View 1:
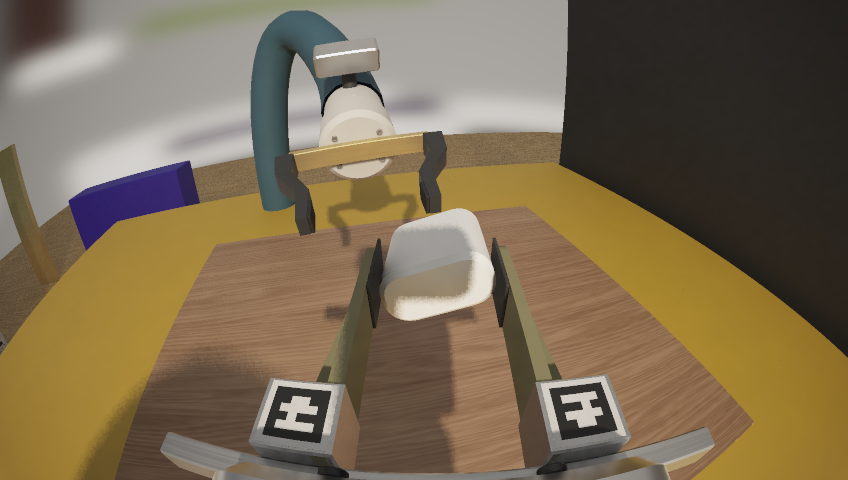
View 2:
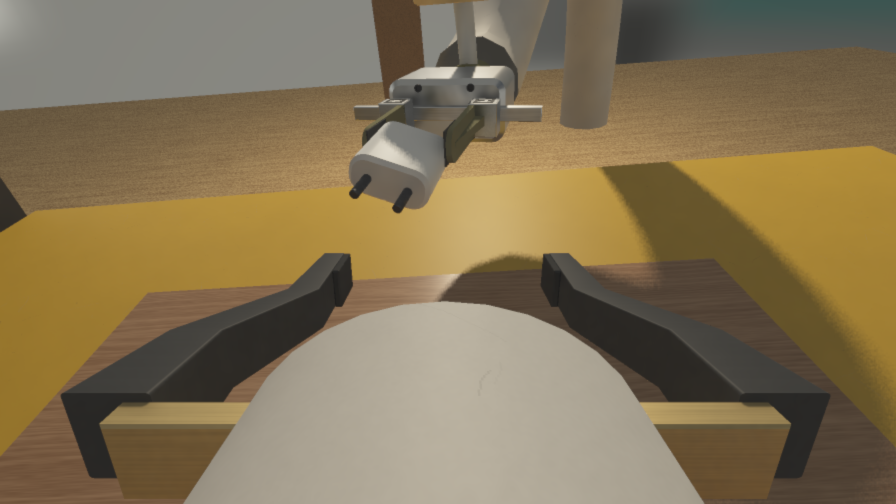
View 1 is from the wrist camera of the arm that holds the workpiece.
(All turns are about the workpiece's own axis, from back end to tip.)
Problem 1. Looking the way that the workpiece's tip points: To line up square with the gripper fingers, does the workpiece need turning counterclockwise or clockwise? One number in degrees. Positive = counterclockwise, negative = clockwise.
-18
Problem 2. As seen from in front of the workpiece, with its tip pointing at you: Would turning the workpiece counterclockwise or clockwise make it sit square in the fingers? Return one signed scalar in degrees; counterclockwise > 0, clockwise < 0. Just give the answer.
18
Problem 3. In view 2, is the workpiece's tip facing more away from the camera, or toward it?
Toward
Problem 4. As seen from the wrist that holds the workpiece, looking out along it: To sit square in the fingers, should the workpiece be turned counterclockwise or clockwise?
Clockwise
